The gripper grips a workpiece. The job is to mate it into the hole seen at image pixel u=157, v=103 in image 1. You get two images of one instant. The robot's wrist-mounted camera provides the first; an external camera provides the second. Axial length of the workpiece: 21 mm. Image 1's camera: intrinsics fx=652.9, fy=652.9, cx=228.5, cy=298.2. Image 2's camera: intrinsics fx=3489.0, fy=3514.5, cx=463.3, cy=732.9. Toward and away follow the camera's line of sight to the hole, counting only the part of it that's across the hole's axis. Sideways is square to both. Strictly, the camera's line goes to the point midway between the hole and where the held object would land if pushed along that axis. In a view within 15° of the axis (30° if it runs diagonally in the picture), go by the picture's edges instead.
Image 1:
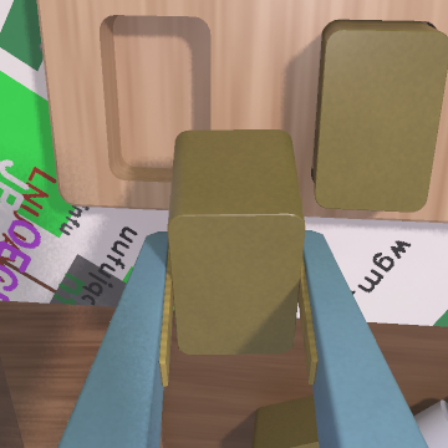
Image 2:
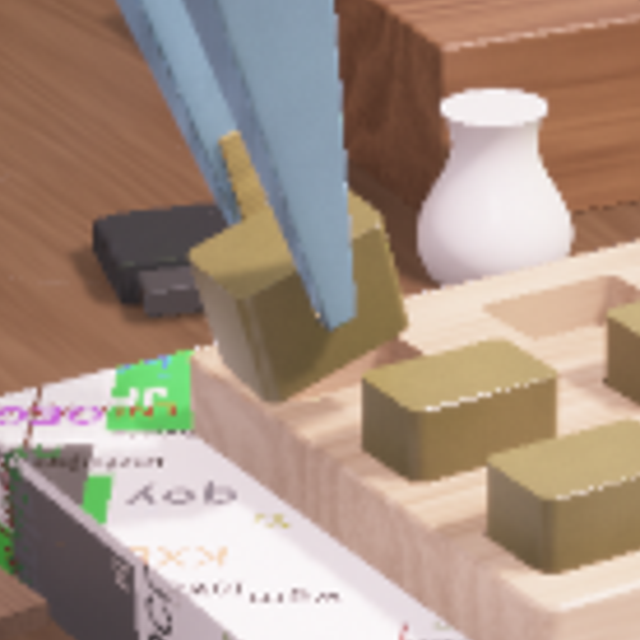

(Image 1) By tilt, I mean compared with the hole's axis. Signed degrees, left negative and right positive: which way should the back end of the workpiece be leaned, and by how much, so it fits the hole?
-14°
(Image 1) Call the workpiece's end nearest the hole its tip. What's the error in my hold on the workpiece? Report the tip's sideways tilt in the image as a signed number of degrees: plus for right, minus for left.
-14°
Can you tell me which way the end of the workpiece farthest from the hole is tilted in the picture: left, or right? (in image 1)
Right
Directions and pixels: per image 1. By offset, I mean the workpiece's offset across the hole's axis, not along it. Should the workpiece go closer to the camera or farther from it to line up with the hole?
Closer
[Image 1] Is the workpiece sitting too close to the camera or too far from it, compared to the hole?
Too far
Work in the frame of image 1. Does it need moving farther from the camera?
No.
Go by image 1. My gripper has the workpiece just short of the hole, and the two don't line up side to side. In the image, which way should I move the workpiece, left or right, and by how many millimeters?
Left, 19.6 mm
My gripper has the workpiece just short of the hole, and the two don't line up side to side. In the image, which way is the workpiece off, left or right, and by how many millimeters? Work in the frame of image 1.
Right, 19.6 mm
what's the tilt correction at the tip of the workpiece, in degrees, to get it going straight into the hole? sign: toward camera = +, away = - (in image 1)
-12°
